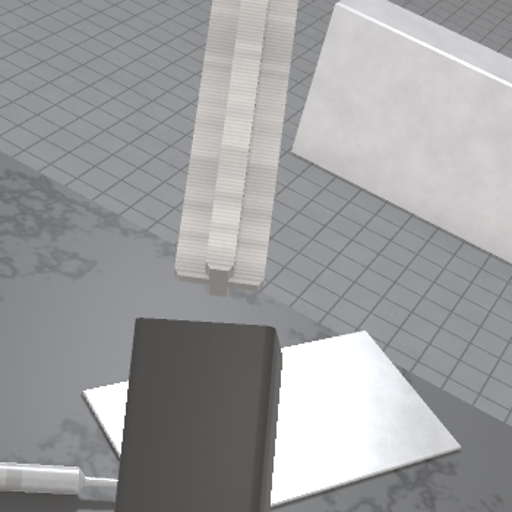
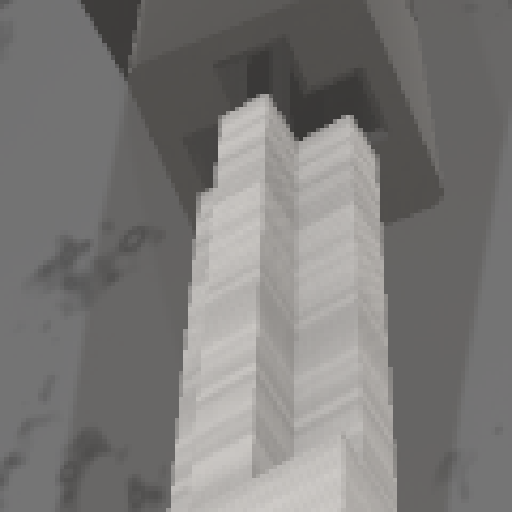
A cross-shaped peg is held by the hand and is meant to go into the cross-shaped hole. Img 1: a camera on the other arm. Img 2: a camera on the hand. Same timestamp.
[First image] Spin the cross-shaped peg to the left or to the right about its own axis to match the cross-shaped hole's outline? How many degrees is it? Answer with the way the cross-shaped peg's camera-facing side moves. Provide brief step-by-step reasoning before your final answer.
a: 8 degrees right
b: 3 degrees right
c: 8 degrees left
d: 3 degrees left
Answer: Across its tip, its midline runs from (179, 278) to (257, 288)
Matched to the cross-shaped hole, that would run from (179, 280) to (257, 286)
So it's rolled about 8° to the right
Answer: c
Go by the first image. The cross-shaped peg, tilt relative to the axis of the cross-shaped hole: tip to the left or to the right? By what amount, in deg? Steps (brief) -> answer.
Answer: Tip at (218, 283)
30 mm back along its center line: (246, 68)
If it were straight, that would be at (239, 63)
The difference has a component of 7.6 px to the right
At about 7.61 px/mm, that's 7.6 / 7.61 = 1.0 mm
Its rear end leans asin(1.0 / 30) = 2° that way, so its tip points to the left
Answer: left, 2 degrees
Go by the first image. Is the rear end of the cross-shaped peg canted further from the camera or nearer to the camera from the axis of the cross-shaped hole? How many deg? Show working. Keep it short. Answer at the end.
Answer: Tip at (218, 283)
30 mm back along its center line: (246, 68)
If it were straight, that would be at (239, 63)
The difference has a component of 4.3 px further from the camera
At about 3.84 px/mm, that's 4.3 / 3.84 = 1.1 mm
Its rear end leans asin(1.1 / 30) = 2° that way, so its tip points nearer to the camera
Answer: further, 2 degrees
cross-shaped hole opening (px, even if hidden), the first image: (212, 339)
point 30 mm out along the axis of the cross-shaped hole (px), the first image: (234, 115)
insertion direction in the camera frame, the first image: [-0.09, 0.98, -0.16]
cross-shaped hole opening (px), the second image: (286, 136)
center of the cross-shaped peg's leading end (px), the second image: (288, 172)
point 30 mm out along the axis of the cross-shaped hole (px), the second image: (287, 294)
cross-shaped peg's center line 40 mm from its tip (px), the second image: (282, 449)
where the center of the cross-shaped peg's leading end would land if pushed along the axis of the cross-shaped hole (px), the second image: (287, 138)
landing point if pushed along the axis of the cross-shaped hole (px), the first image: (212, 339)
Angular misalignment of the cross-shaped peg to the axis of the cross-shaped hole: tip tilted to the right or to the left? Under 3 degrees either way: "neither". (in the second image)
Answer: neither
